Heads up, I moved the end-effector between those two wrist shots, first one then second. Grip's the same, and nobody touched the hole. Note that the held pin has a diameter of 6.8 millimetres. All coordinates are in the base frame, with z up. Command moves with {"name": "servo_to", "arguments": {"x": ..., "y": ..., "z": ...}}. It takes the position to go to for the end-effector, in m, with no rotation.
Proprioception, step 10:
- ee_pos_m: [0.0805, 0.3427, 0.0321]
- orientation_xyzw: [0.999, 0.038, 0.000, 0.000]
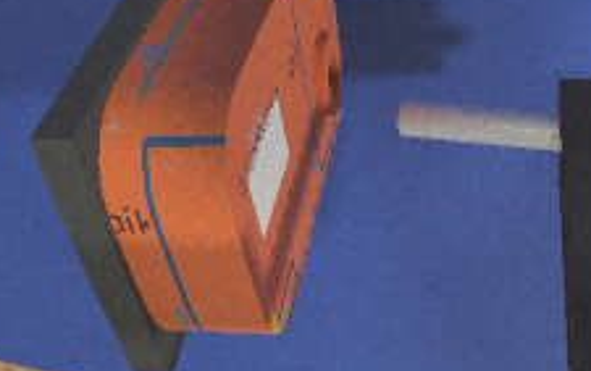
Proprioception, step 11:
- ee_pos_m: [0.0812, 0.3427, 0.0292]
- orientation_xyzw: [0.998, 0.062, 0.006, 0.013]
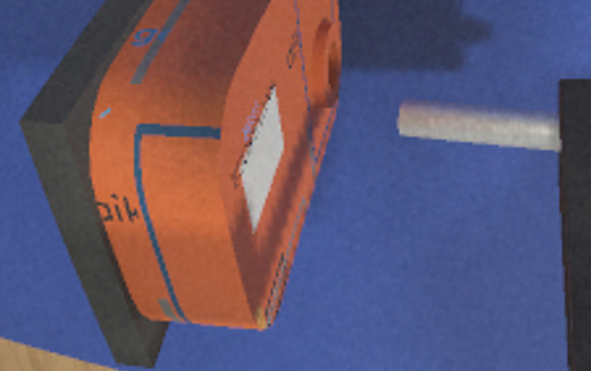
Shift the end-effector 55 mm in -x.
{"name": "servo_to", "arguments": {"x": 0.0262, "y": 0.3427, "z": 0.0292}}
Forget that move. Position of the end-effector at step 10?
[0.0805, 0.3427, 0.0321]
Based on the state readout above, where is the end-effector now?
[0.0812, 0.3427, 0.0292]
